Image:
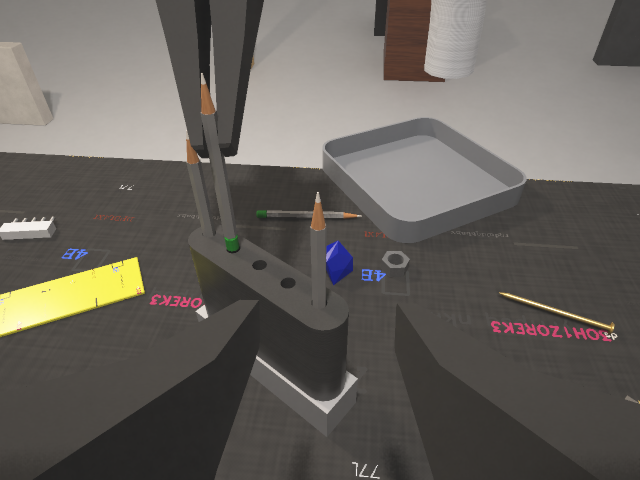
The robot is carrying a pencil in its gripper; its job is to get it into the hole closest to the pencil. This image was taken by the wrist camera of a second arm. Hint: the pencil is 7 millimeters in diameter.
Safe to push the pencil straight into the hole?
Yes. It's lined up and straight, so guide it straight in.
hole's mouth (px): (233,248)
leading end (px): (233,248)
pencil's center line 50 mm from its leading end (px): (218,169)
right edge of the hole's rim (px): (240,247)
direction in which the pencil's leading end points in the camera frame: [0.01, 0.76, 0.65]
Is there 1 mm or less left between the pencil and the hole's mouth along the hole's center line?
yes
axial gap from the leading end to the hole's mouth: 0 mm
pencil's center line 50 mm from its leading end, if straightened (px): (218,169)
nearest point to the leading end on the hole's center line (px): (233,248)
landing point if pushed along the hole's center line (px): (233,248)
